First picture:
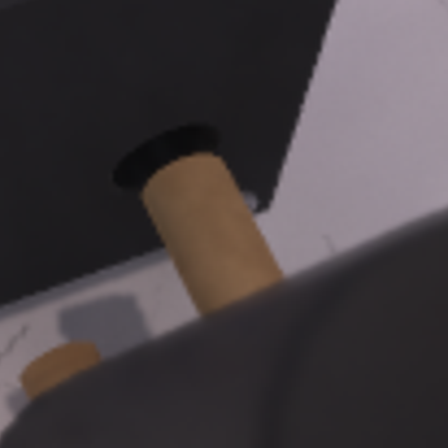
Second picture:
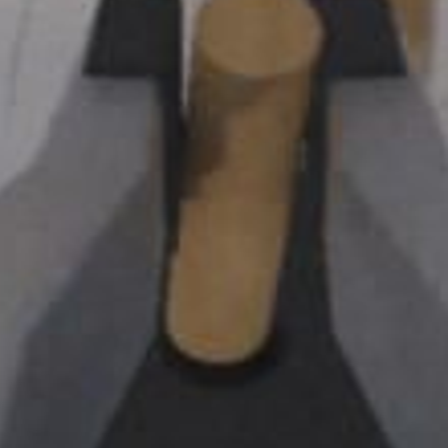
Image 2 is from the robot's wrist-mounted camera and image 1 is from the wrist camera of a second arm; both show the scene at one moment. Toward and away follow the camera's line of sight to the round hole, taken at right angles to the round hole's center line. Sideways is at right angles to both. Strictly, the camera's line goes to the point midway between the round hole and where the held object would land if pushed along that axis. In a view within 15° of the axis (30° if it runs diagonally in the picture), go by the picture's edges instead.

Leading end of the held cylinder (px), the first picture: [184, 183]
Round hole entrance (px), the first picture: [164, 161]
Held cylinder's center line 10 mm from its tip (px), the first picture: [221, 255]
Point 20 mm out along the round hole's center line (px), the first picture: [250, 312]
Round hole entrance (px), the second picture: [223, 336]
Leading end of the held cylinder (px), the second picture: [217, 319]
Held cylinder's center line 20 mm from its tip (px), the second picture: [233, 207]
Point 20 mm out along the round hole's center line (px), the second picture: [221, 209]
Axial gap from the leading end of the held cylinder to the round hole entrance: 4 mm
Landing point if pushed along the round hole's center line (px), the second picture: [218, 341]
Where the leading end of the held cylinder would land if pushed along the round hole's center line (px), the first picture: [169, 157]
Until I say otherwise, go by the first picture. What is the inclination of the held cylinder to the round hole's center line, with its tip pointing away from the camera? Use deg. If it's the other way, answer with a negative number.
7
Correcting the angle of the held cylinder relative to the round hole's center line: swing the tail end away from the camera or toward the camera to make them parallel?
Away
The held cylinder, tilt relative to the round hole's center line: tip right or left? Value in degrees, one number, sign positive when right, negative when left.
2
